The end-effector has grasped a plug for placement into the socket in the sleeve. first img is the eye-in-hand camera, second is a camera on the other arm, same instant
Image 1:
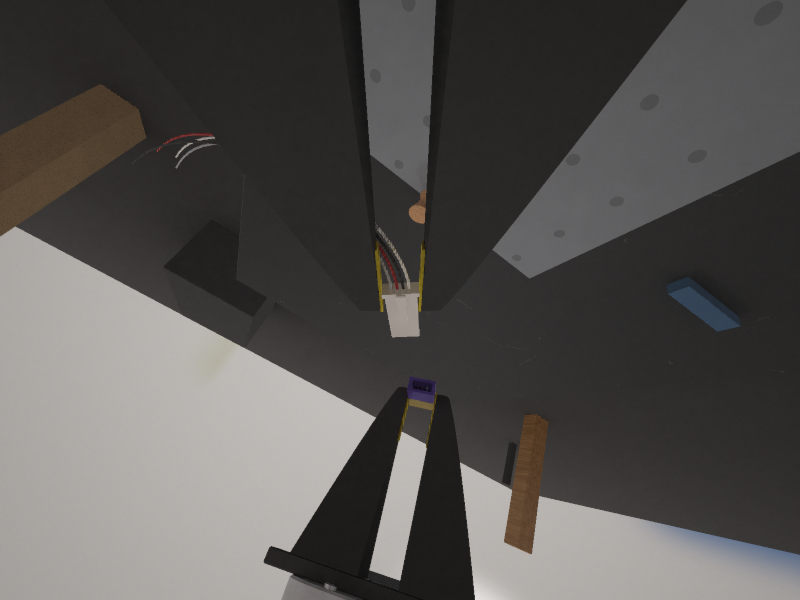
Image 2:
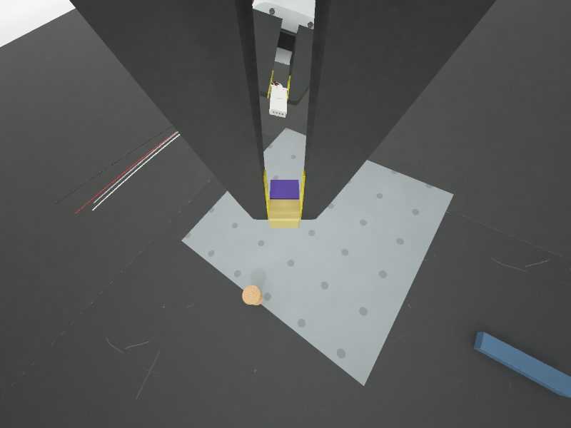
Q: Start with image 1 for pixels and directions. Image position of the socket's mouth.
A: [421, 385]
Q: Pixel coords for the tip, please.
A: [405, 332]
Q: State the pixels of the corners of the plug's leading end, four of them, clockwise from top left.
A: [392, 328], [419, 327], [419, 336], [391, 337]
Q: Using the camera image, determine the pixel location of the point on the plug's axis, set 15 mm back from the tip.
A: [402, 310]
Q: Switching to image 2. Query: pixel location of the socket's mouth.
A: [284, 184]
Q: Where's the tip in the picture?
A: [278, 113]
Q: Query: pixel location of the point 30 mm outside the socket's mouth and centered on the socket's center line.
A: [284, 145]
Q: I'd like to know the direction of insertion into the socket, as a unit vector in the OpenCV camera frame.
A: [0.00, 0.85, -0.53]
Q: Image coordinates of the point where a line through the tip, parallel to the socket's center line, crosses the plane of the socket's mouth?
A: [276, 181]
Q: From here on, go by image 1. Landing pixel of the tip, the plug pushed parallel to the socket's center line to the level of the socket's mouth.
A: [412, 389]
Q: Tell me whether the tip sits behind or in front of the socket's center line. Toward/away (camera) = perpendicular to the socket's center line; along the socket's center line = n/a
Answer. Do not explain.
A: In front
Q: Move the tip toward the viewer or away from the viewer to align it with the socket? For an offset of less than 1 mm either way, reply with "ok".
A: Away
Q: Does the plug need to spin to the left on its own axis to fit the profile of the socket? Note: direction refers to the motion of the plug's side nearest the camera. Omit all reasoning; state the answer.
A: Yes
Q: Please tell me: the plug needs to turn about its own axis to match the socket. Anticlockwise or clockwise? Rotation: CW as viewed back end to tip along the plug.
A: Clockwise
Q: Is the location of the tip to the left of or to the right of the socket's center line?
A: Left
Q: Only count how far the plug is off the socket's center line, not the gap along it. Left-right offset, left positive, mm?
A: 5.1 mm
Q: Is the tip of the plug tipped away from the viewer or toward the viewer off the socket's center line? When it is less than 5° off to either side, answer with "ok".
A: ok
